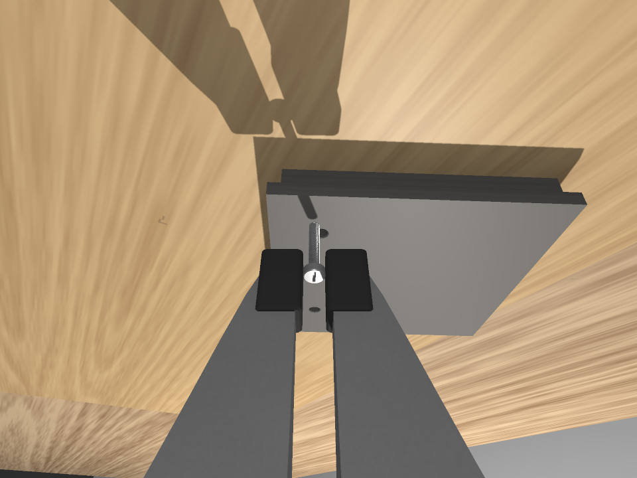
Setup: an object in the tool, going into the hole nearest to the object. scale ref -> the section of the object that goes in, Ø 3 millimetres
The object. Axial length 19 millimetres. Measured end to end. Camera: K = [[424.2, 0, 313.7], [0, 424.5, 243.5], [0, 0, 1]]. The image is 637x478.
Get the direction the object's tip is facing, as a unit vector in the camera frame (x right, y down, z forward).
[0.00, -0.72, 0.69]
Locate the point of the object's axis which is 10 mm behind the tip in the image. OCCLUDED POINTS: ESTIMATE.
(314, 251)
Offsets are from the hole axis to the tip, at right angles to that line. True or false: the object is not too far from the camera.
True
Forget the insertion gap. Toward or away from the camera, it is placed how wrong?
Too much toward the camera
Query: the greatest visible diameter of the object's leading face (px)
11
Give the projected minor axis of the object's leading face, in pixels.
8
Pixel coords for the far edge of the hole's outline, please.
(320, 237)
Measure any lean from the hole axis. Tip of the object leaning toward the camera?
No
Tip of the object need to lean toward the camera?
Yes
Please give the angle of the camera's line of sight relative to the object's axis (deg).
44
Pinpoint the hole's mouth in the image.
(320, 233)
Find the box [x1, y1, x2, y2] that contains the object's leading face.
[308, 221, 319, 229]
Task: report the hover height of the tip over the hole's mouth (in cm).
0.19
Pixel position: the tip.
(314, 225)
